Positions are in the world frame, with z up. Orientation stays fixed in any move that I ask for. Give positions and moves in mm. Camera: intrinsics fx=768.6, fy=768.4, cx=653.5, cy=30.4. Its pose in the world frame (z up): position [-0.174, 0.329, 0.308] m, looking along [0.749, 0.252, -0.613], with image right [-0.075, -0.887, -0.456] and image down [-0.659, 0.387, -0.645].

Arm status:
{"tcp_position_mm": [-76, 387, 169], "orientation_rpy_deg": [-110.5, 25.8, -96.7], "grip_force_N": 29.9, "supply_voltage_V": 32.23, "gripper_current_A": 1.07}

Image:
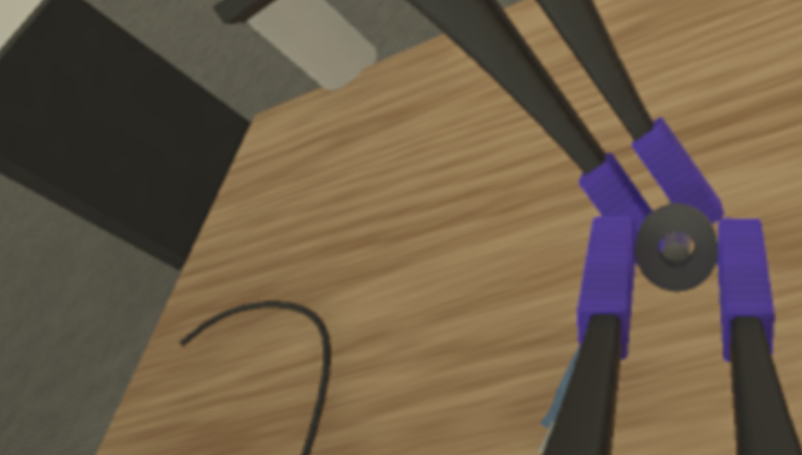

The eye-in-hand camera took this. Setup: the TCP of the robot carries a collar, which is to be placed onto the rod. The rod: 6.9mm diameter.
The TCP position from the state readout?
[-76, 387, 169]
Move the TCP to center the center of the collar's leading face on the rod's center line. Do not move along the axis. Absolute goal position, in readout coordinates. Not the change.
[-79, 389, 166]
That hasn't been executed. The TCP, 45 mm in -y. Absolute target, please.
[-76, 342, 169]
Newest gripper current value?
1.07 A
